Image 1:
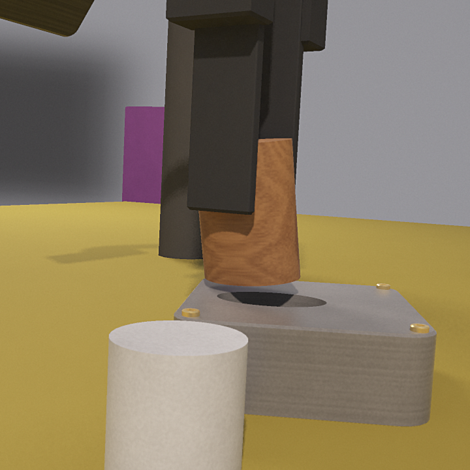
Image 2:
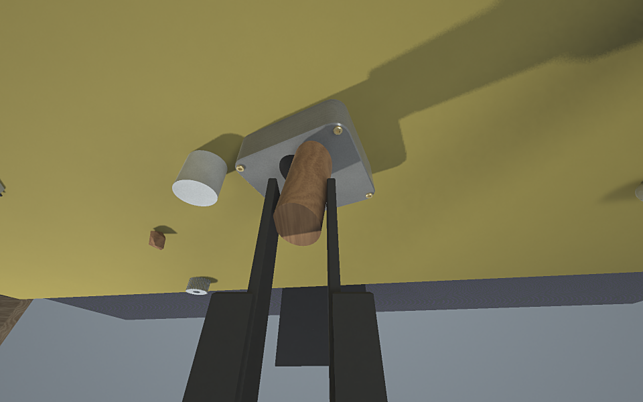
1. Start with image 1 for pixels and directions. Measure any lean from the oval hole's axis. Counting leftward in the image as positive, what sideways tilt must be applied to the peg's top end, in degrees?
-7°

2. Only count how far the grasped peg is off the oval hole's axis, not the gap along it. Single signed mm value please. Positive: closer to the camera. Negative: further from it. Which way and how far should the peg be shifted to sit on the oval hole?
13.9

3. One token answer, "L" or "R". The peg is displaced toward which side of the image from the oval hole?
L

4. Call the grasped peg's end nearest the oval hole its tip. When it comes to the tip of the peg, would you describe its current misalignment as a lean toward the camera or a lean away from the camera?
Away
